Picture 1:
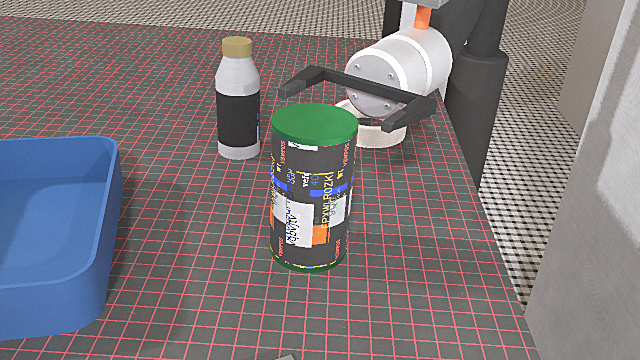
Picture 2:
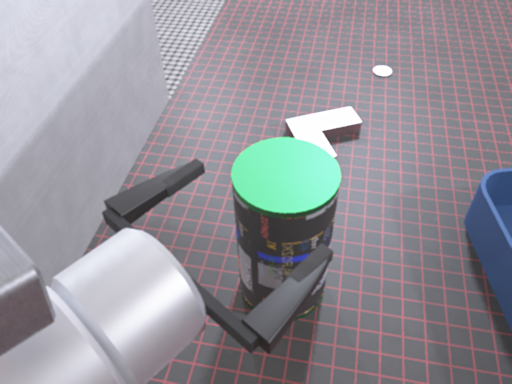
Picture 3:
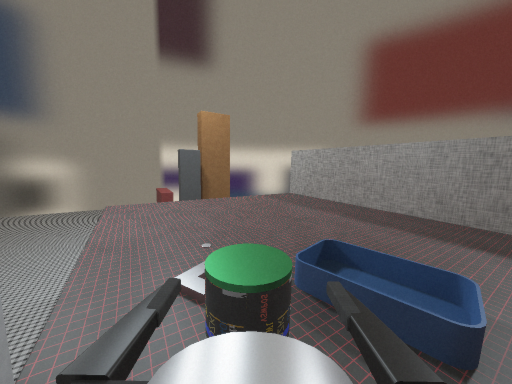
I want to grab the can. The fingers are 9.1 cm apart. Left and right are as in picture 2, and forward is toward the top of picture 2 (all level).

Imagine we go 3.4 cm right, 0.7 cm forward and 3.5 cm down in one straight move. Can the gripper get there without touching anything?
No
